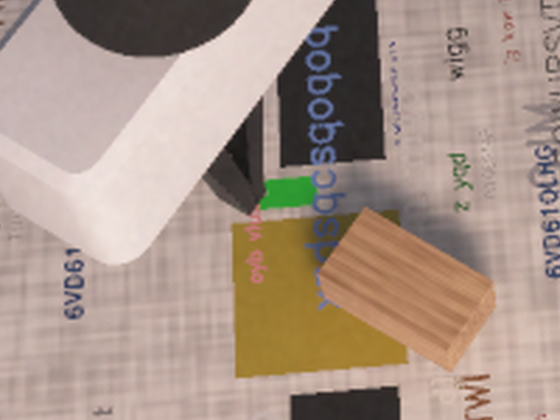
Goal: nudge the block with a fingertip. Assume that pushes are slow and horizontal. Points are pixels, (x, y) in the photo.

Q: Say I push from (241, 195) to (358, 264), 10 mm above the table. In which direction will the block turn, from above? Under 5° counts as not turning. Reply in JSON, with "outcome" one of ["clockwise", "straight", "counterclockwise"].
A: {"outcome": "straight"}

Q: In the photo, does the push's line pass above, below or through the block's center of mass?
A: Through it

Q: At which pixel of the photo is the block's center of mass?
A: (408, 289)

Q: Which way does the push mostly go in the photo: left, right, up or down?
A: right
